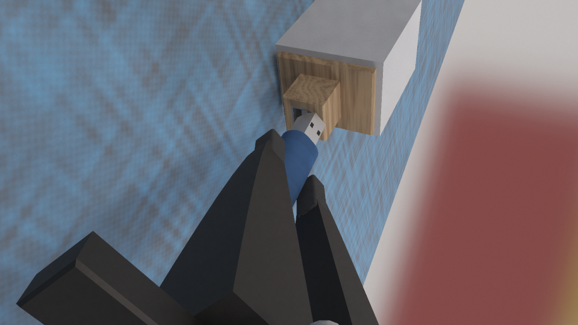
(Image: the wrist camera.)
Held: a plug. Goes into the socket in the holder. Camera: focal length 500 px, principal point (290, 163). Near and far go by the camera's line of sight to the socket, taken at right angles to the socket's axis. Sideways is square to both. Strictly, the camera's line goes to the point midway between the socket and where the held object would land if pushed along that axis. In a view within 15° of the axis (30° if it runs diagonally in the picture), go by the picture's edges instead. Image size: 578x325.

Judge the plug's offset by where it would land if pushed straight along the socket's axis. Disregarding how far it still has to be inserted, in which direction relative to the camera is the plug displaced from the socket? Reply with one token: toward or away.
toward

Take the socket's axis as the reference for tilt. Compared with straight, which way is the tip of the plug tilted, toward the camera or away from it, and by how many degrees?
Away from the camera, 2°

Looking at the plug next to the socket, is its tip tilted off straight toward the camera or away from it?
Its tip is tilted off away from the camera.

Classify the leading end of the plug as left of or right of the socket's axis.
right

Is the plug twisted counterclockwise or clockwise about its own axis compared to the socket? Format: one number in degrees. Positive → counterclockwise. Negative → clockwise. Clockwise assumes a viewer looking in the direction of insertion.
37

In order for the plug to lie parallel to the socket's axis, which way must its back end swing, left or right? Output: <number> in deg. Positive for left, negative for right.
4

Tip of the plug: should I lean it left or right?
Right.

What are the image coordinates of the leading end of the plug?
(312, 122)

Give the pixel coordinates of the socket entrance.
(304, 119)

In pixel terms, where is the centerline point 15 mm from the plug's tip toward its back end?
(297, 151)

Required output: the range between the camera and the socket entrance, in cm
16.8 cm

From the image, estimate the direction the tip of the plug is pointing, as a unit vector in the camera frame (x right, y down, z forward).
[0.36, -0.66, 0.66]

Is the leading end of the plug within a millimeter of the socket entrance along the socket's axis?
yes

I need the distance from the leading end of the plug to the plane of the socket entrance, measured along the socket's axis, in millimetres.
0.5

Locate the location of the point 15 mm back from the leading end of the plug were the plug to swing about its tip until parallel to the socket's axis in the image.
(293, 150)

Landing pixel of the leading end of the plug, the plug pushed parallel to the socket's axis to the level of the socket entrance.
(313, 121)
